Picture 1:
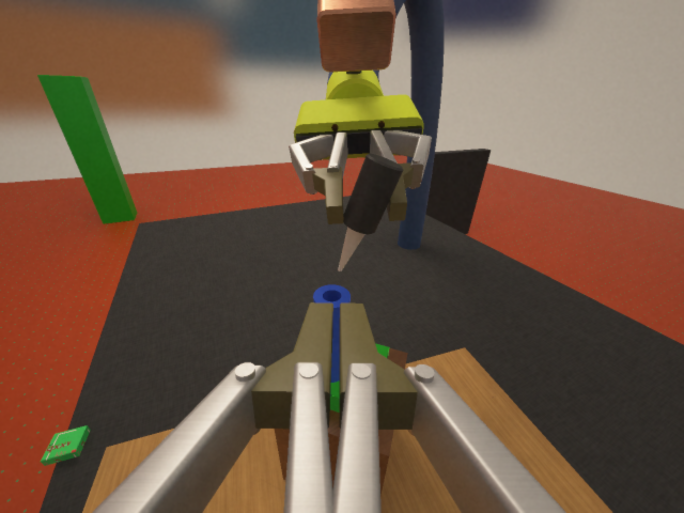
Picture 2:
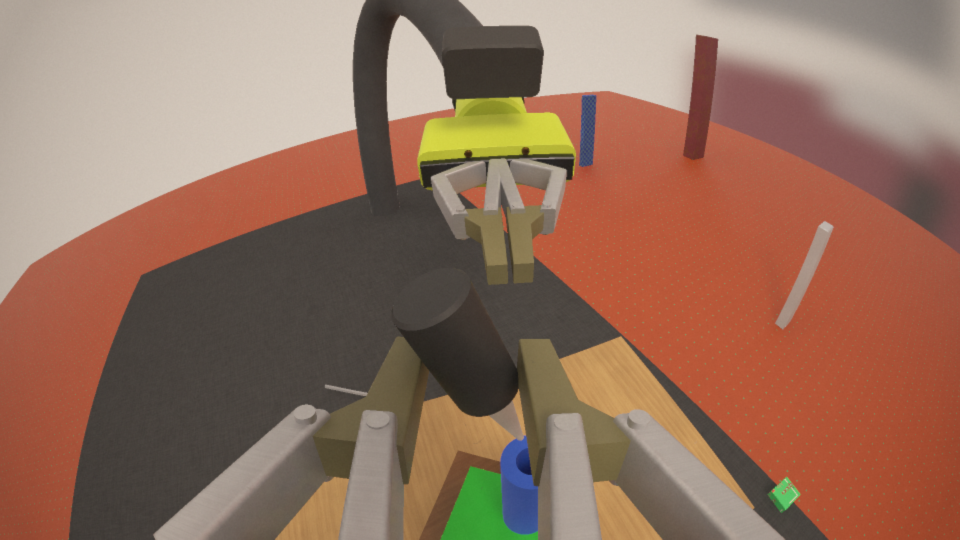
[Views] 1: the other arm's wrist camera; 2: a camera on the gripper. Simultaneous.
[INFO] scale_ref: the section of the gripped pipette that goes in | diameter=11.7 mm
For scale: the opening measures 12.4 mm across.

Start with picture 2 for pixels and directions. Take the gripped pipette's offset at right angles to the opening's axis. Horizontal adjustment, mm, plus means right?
5 mm
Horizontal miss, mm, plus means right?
-5 mm
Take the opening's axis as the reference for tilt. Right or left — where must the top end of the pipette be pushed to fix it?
It must be pushed to the right.
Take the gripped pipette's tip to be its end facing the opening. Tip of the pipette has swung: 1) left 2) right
2
